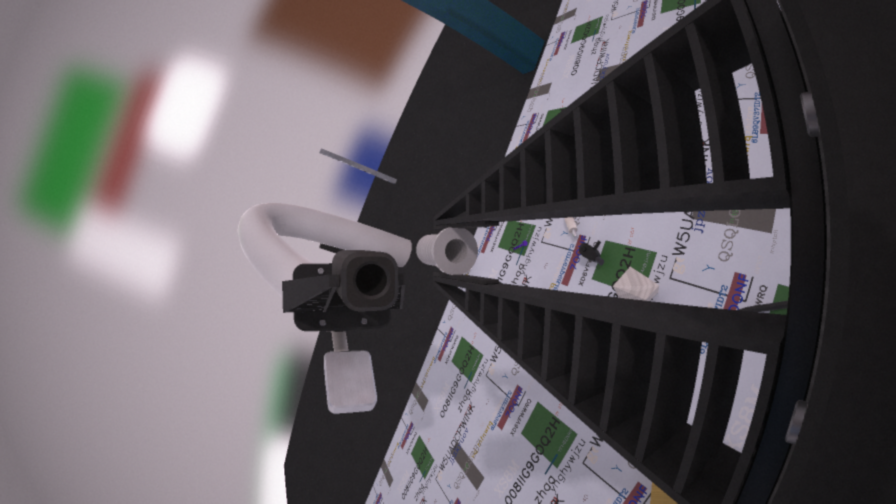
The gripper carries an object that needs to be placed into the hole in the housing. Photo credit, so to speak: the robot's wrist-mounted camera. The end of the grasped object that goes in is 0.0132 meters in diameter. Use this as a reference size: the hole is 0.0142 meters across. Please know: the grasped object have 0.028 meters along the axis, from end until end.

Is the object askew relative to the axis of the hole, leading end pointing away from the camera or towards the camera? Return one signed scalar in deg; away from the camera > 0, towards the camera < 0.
0
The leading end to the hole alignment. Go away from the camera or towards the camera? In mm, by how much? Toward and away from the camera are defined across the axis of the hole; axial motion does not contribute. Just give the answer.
22 mm towards
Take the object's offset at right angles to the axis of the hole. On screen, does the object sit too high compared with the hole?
Yes
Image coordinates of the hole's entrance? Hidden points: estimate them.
(372, 280)
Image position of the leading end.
(430, 249)
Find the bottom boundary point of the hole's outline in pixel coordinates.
(368, 296)
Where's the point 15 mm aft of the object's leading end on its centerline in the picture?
(443, 250)
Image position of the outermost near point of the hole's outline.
(356, 277)
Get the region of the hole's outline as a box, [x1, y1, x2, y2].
[356, 264, 387, 296]
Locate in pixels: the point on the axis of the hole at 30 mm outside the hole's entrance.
(387, 288)
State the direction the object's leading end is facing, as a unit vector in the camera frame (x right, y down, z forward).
[-0.38, -0.02, 0.92]
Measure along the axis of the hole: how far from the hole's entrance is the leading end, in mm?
Hard to tell when looking along the axis: roughly 0 to 14 mm. A look from the side would settle it.
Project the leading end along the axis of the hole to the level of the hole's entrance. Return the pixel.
(426, 249)
